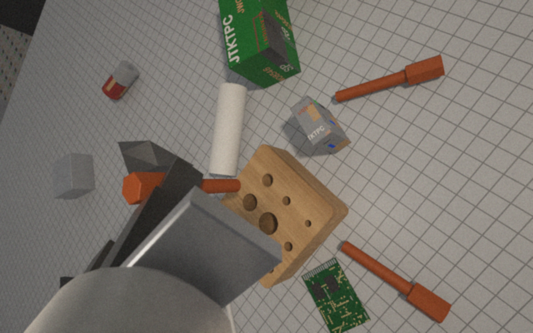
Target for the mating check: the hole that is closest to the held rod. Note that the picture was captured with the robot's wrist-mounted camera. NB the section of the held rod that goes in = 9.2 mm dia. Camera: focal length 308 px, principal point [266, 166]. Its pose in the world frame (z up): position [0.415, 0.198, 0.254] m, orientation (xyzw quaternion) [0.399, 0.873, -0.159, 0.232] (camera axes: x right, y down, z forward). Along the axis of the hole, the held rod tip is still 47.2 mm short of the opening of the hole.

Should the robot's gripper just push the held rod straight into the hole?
Not yet. Tilt the held rod's back end 3 degrees up in the image, pivoting on its tip. Shift the held rod 5.8 mm up in the image and 5.4 mm away from the camera. Then push it straight in.
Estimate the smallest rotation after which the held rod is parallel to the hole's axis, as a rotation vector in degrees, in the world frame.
[2, -3, 0]
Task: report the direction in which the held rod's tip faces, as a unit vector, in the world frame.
[-0.05, -0.03, -1.00]
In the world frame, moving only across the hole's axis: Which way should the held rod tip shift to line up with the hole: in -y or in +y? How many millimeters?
7.8 mm -y
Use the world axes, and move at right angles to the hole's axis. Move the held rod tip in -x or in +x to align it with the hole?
-x
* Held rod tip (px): [235, 185]
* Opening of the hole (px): [266, 180]
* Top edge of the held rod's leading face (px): [235, 178]
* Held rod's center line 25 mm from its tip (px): [209, 186]
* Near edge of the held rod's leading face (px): [240, 186]
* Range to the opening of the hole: 25.2 cm
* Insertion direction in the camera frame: [0.53, 0.09, 0.84]
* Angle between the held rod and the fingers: 44 degrees
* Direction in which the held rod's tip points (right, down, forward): [0.54, 0.03, 0.84]
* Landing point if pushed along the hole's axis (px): [271, 187]
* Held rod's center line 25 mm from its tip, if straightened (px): [210, 183]
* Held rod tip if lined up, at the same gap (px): [230, 176]
